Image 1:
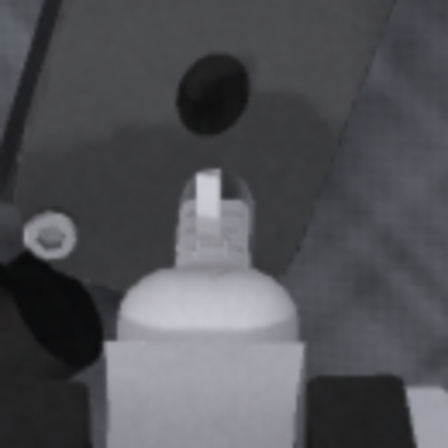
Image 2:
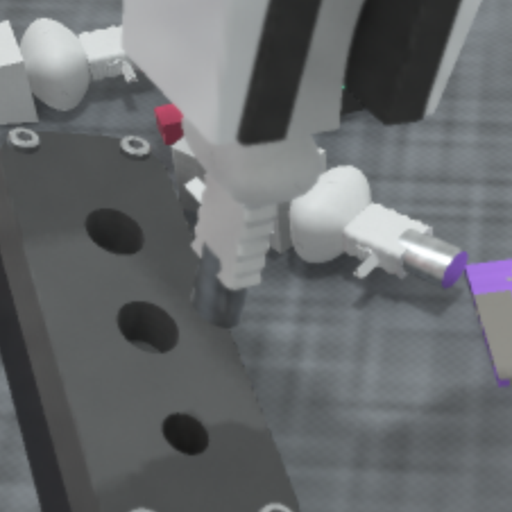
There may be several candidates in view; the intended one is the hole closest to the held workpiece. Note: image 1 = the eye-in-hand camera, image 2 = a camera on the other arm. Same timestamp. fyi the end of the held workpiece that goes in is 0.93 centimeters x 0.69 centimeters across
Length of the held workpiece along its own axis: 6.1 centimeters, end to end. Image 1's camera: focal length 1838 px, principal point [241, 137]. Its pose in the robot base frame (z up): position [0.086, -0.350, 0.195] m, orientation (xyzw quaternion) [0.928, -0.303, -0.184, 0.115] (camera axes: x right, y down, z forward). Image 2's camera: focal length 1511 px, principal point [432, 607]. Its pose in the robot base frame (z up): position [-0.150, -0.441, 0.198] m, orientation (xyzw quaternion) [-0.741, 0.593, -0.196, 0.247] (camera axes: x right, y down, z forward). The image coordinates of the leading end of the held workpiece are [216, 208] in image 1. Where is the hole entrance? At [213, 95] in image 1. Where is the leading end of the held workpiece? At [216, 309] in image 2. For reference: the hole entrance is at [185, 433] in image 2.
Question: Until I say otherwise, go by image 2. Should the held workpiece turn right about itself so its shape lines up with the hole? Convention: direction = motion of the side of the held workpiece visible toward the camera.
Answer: No
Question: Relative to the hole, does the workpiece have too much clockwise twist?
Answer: No.
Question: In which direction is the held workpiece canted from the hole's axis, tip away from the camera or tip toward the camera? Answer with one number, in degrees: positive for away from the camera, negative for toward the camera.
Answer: 2
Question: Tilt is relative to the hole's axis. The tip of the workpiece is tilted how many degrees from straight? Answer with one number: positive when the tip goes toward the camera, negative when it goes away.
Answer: -2°
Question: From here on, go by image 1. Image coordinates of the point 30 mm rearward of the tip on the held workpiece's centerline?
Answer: [208, 389]
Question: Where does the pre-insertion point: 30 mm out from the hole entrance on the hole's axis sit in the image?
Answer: [218, 230]
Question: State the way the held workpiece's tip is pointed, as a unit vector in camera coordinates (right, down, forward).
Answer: [0.01, -0.44, 0.90]
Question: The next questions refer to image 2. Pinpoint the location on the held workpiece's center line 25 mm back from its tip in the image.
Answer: [246, 169]
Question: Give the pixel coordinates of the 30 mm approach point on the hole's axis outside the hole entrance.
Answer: [222, 285]
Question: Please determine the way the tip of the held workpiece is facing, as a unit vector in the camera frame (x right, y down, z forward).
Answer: [-0.27, 0.63, 0.73]
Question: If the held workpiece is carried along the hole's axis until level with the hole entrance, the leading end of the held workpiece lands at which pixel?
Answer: [185, 433]
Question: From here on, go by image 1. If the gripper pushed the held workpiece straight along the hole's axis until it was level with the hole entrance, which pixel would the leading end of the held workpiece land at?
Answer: [212, 95]
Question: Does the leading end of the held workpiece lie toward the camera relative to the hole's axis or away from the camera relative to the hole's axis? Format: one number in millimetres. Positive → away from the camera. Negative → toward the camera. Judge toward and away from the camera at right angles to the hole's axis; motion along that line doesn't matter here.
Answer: 0.0
